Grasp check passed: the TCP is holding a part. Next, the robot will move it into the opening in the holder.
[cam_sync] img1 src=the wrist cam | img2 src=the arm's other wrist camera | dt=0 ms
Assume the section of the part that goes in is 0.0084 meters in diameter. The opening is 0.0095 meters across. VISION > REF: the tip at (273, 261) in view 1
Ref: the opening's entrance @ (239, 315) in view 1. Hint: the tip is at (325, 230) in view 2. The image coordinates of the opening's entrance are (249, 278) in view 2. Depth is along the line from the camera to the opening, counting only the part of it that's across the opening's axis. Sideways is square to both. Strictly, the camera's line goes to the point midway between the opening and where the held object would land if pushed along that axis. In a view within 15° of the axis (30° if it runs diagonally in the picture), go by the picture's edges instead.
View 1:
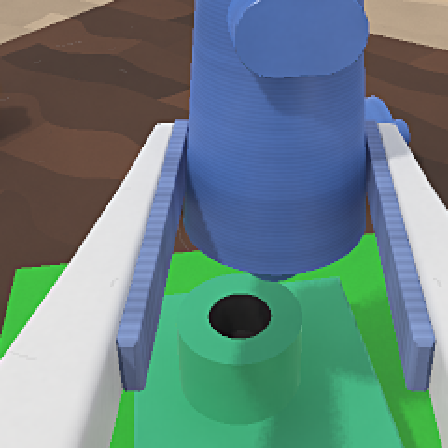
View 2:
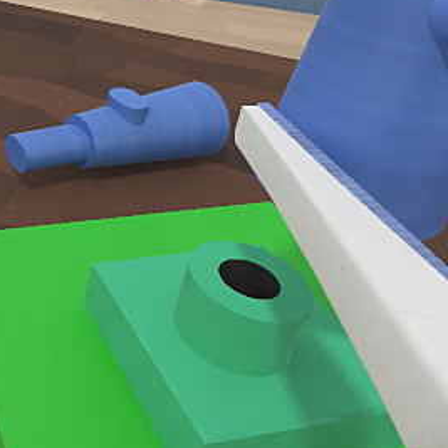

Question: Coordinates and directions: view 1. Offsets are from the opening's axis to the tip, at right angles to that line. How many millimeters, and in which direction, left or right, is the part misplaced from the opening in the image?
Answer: 5 mm, right
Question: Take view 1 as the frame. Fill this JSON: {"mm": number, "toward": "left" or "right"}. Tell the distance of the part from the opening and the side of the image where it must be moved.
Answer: {"mm": 5, "toward": "left"}
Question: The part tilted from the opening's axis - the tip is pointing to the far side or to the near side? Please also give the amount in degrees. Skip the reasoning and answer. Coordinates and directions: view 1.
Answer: 0.0 degrees
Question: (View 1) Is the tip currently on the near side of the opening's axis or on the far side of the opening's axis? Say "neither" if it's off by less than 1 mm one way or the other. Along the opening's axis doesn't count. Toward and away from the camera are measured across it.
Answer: Near side
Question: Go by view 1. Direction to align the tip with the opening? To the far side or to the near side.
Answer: Far side
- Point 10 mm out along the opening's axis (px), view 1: (239, 263)
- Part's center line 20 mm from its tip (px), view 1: (276, 133)
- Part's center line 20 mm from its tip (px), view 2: (373, 114)
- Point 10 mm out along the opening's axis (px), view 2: (265, 232)
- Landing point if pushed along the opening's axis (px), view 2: (295, 302)
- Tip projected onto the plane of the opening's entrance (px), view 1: (272, 342)
